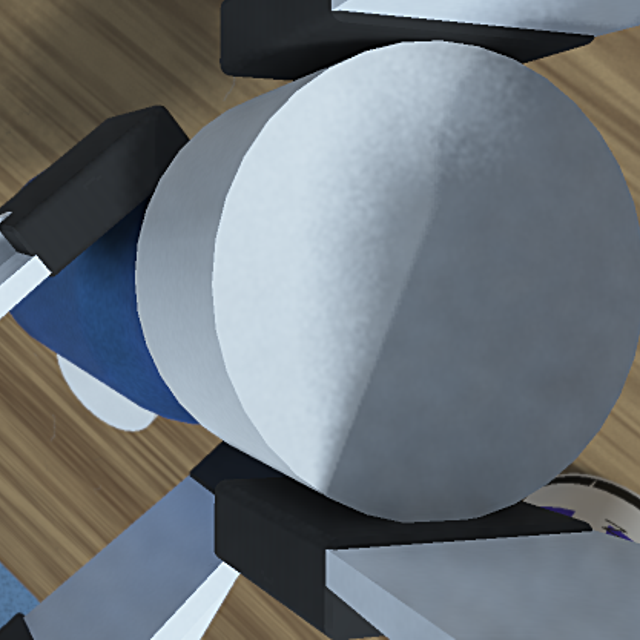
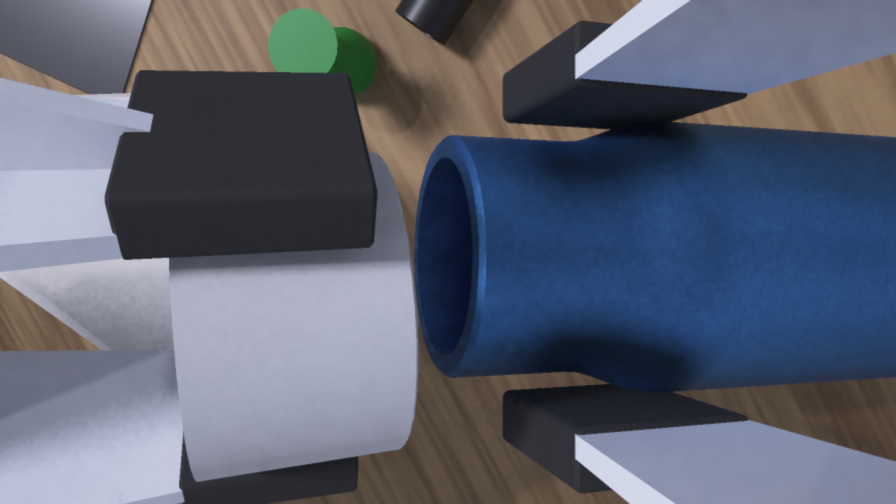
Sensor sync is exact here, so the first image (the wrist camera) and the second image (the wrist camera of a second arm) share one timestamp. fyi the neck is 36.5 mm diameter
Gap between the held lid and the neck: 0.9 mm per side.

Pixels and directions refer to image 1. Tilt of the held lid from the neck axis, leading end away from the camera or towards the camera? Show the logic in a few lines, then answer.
If it were straight, the held lid would be seen about 28° from end-on
It's seen about 24° from end-on
Its back end leans 28 - 24 = 4° towards the camera, so its leading end points away from the camera
Answer: Away

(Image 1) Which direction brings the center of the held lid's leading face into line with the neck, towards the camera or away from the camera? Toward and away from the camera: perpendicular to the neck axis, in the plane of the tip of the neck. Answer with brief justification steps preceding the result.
Image 1: leading end at (316, 276), neck at (315, 303)
Image 2: leading end at (381, 299), neck at (441, 256)
Let g be the gap along the axis, d the offset away from image 1's camera, and s the offset downward in image 1
s ≈ -3.2 mm
In image 1 it looks -0.5 mm out along the axis: 0.47 g + 0.88 d + 0.02 s = -0.5
In image 2 it looks 8.8 mm out along the axis: 0.96 g + 0.18 d - 0.21 s = 8.8
Solving: g = 9.5 mm, d = -5.6 mm
Answer: Away

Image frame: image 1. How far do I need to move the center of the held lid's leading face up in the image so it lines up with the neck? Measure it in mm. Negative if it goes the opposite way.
-3.2

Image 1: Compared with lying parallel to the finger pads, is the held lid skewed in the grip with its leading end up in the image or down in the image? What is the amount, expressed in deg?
Up, 1°

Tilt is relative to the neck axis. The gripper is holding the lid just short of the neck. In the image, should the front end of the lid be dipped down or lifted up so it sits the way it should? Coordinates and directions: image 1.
up

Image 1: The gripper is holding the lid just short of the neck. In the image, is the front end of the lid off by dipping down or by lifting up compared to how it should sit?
down
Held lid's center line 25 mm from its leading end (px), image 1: (433, 281)
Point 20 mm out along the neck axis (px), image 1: (404, 322)
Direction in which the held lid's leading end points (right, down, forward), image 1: [-0.25, 0.00, 0.97]
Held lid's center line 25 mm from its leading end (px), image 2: (200, 315)
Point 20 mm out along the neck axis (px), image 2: (307, 256)
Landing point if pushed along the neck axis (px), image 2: (443, 298)
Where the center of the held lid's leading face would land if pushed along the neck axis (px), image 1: (280, 270)
